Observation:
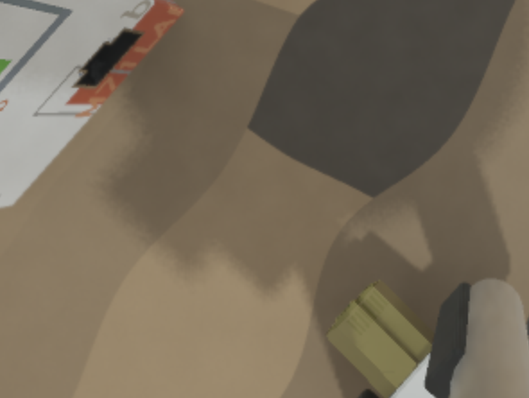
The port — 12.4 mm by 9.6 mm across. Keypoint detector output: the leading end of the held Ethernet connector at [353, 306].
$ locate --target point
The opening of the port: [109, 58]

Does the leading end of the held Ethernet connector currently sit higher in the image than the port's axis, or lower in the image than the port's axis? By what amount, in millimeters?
Lower, 2.9 mm

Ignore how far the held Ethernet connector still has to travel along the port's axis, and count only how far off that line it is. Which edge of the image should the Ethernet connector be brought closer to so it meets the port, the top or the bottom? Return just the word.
top

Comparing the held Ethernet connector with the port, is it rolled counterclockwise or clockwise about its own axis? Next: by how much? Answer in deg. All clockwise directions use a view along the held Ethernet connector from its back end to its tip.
Counterclockwise, 1 deg

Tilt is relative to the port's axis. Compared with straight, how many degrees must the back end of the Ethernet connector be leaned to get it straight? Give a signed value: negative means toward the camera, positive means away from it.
+10°

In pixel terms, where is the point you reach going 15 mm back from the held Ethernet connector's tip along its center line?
[415, 370]

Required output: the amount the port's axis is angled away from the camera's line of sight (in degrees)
69 deg

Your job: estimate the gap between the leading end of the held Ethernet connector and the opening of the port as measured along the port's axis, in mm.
60.2 mm

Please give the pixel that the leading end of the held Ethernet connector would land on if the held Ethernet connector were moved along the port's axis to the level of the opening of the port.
[99, 73]
